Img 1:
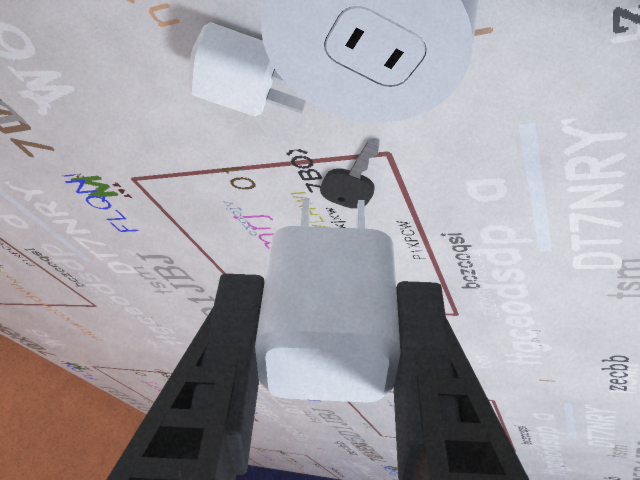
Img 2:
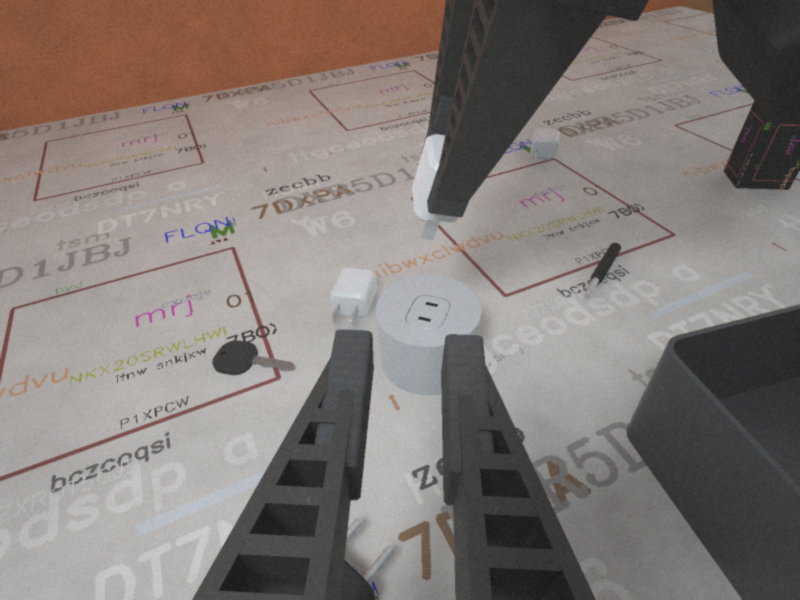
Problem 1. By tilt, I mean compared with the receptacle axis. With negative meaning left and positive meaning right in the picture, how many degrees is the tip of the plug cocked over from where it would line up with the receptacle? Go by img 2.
-15°
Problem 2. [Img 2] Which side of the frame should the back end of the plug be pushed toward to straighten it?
Left
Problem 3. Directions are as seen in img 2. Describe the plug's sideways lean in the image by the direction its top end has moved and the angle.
Right, 15°
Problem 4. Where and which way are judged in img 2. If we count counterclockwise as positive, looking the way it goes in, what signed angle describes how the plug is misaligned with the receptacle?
24°
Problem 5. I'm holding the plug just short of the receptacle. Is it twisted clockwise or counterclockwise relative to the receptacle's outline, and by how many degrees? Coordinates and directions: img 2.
Counterclockwise, 24 degrees.
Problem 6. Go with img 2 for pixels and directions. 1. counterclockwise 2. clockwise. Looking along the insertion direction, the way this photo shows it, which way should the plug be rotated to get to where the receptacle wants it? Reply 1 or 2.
2
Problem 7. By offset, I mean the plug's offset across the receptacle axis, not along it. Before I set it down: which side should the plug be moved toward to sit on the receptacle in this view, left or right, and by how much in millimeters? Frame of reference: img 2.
Right, 1.2 millimeters
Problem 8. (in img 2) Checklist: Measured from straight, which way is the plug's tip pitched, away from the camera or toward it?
The tip is pitched 9° away from the camera.
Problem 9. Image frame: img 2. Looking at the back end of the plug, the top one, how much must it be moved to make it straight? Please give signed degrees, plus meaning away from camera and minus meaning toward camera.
+9°
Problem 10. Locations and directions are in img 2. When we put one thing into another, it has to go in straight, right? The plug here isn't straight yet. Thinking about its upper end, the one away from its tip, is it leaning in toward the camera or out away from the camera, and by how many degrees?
In toward the camera, 9 degrees.
